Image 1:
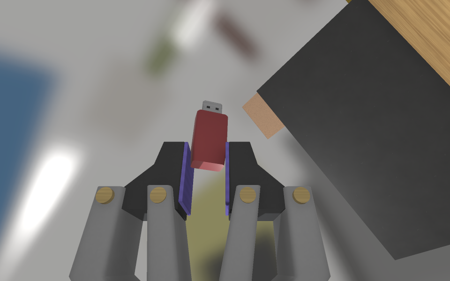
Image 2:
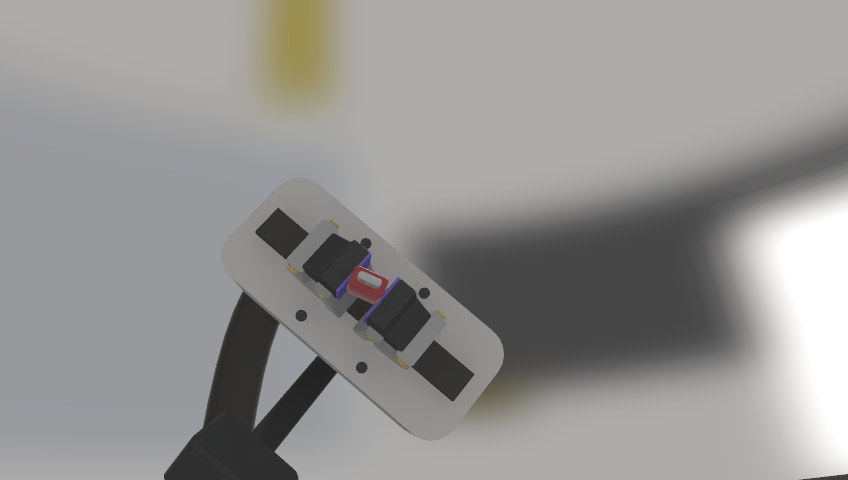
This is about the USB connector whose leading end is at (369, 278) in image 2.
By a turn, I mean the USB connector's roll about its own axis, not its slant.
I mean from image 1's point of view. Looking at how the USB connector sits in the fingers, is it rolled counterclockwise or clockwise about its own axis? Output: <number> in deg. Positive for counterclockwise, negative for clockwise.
-16
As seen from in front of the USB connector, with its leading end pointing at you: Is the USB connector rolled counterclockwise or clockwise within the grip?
counterclockwise
